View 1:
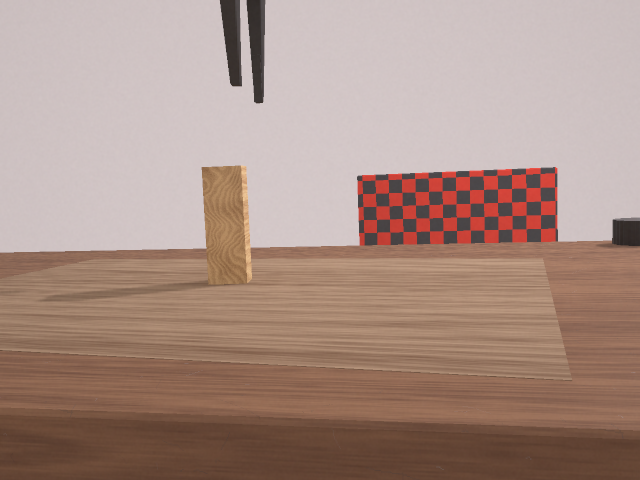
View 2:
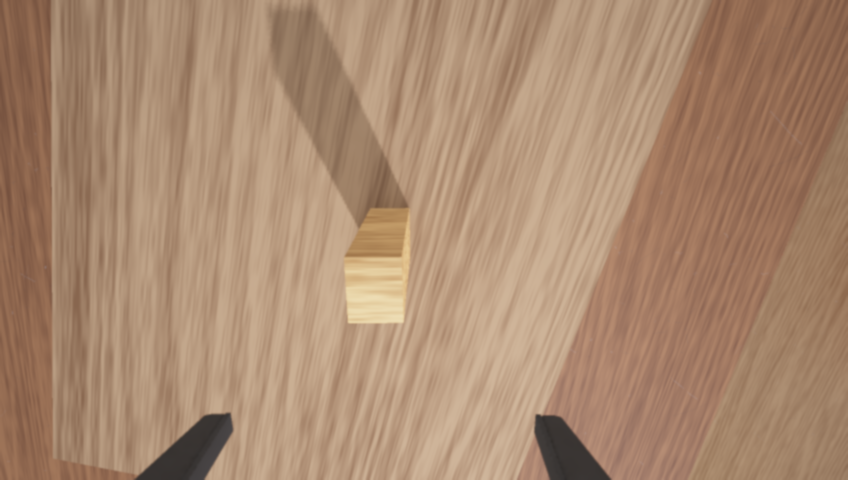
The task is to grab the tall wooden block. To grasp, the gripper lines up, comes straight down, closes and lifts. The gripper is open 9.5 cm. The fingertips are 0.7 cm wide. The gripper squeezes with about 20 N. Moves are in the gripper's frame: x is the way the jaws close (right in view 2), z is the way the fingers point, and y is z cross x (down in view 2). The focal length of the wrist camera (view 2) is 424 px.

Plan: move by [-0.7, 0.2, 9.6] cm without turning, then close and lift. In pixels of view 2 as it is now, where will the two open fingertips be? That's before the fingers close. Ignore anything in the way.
[298, 297] and [477, 297]

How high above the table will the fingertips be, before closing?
4.8 cm

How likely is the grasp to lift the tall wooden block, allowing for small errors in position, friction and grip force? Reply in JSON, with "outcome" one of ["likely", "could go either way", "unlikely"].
{"outcome": "unlikely"}
